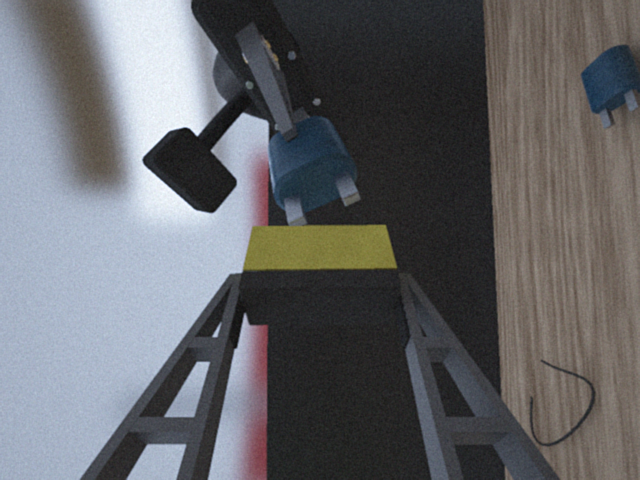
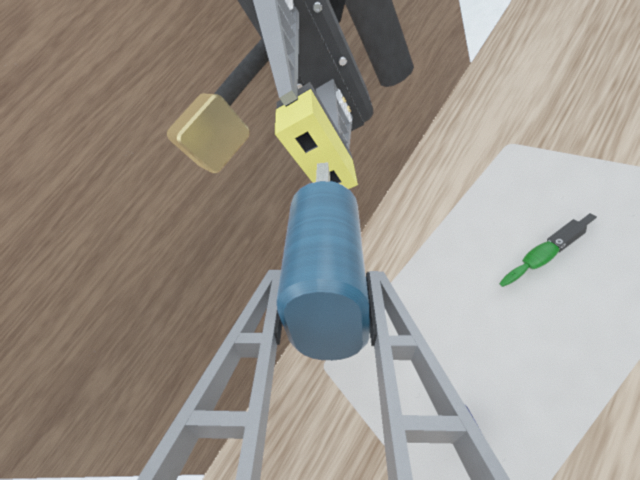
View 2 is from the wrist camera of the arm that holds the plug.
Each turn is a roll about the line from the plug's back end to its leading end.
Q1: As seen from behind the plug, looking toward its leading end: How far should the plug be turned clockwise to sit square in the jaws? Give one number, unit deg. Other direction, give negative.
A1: +7
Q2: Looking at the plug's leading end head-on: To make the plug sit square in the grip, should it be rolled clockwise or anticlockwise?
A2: Anticlockwise
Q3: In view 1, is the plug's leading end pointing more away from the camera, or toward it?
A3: Toward
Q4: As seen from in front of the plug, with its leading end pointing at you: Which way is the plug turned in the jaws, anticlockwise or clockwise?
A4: Clockwise
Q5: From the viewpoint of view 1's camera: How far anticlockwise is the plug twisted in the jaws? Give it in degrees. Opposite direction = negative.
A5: -7
